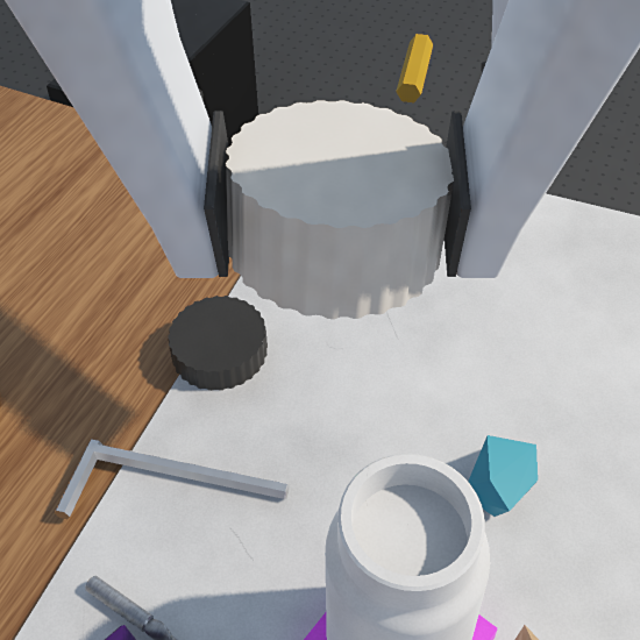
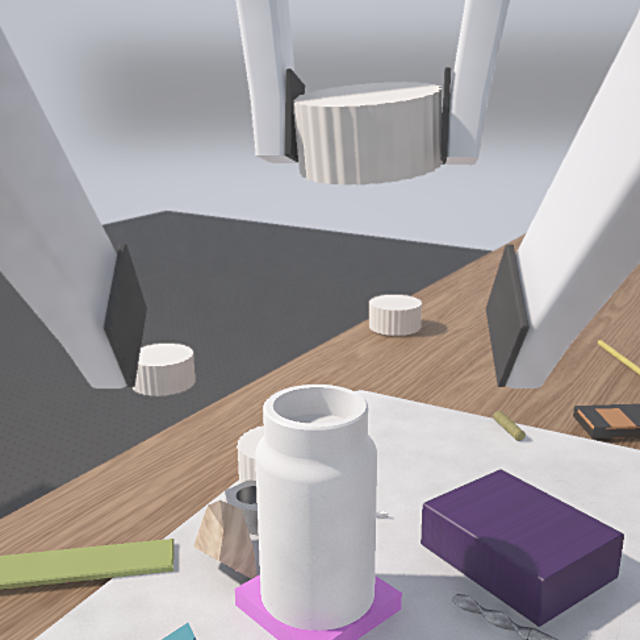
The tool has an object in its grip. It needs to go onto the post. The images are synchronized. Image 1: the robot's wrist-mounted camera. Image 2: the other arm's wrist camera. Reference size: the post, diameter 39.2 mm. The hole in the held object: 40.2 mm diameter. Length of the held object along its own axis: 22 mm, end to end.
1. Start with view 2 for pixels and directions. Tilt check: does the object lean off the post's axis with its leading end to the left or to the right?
Right
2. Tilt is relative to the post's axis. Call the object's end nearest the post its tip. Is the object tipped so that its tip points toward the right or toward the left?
Its tip points toward the right.
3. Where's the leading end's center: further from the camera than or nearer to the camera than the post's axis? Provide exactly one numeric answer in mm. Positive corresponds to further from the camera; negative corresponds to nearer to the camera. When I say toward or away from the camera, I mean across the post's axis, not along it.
-16.5
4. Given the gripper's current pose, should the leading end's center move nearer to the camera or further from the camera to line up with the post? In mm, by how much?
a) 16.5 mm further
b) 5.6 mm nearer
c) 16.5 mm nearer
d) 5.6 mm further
a
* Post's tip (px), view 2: x=315, y=404
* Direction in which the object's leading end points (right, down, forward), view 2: [0.09, 0.90, 0.43]
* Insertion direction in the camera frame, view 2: [0.01, 0.94, 0.34]
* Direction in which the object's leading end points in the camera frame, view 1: [-0.06, 0.79, 0.61]
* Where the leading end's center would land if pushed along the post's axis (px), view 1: x=335, y=469
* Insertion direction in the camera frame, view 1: [0.00, 0.72, 0.69]
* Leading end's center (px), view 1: x=334, y=245
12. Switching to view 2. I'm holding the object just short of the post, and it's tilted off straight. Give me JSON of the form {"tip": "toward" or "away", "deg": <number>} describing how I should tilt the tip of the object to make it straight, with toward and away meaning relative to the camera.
{"tip": "toward", "deg": 6}
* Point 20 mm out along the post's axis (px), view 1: x=416, y=477
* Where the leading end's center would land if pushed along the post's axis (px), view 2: x=366, y=424
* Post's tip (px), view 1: x=411, y=516
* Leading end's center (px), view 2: x=370, y=166
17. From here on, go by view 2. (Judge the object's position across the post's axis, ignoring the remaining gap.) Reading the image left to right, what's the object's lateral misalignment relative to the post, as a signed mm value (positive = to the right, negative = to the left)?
+18.4 mm
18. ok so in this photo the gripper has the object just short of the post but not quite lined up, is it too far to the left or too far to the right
too far to the right
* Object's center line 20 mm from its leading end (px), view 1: x=340, y=165
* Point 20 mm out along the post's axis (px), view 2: x=315, y=354
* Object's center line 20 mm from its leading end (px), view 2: x=366, y=99
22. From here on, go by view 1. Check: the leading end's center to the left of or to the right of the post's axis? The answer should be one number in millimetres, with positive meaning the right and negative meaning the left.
-21.4
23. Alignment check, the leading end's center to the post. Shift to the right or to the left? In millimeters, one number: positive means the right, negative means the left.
21.4
